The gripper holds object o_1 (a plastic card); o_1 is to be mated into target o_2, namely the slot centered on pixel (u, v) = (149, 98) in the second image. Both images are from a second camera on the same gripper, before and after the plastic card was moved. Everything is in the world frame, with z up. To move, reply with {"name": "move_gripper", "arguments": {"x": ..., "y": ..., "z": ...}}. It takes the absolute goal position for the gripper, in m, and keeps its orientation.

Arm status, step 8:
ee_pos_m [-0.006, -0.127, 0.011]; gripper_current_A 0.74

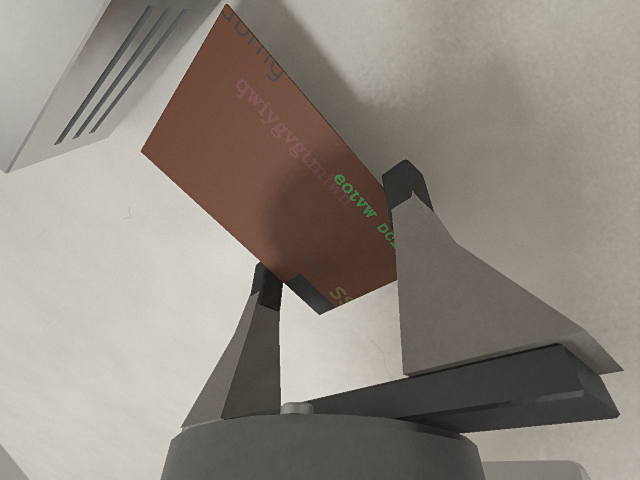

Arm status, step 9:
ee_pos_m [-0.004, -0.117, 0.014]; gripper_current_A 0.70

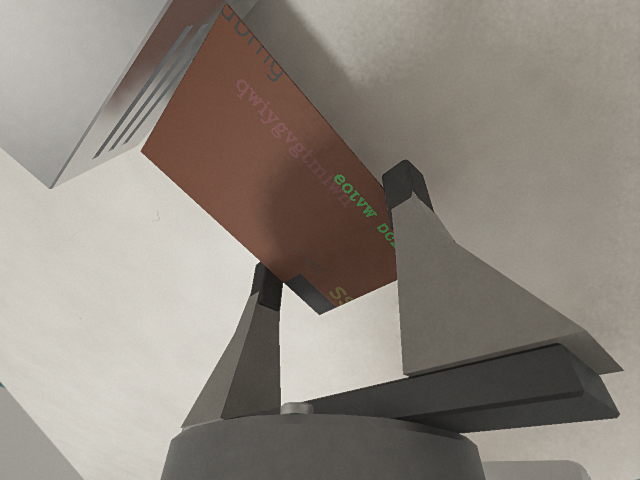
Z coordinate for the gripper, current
0.014
